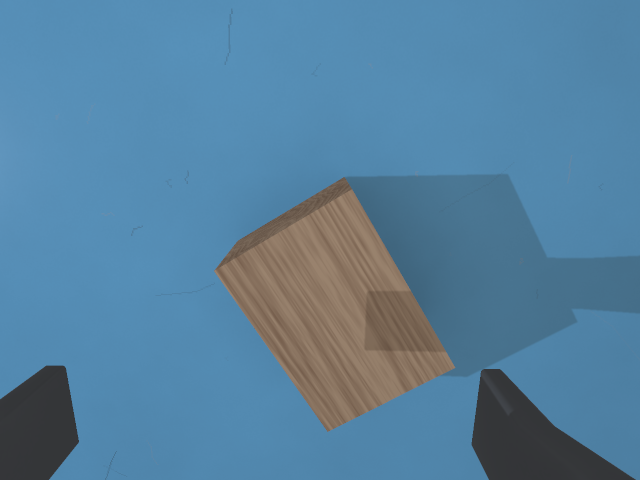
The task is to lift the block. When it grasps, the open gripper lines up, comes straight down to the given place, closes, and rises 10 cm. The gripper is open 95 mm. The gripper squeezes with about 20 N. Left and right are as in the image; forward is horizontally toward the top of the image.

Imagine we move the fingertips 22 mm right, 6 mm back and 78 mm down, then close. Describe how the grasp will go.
It's held firmly, and lifts cleanly.

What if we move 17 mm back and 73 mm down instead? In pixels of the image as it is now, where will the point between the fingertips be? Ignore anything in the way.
(294, 327)

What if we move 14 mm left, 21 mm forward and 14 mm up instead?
(187, 362)

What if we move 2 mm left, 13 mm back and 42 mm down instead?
(282, 359)
